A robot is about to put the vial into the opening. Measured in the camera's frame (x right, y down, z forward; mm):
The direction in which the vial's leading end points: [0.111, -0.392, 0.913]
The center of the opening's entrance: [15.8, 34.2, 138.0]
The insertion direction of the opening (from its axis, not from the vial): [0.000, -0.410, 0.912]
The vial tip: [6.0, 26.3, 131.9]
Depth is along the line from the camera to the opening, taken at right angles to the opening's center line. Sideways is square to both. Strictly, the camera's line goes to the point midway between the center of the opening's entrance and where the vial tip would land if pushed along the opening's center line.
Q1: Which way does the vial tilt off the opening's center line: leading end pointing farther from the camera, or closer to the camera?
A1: Farther
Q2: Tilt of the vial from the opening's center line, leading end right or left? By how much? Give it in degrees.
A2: Right, 6°
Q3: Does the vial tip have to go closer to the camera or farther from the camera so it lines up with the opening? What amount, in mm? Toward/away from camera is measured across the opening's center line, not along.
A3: Farther, 10.9 mm
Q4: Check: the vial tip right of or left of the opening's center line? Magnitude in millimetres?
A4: Left, 8.4 mm
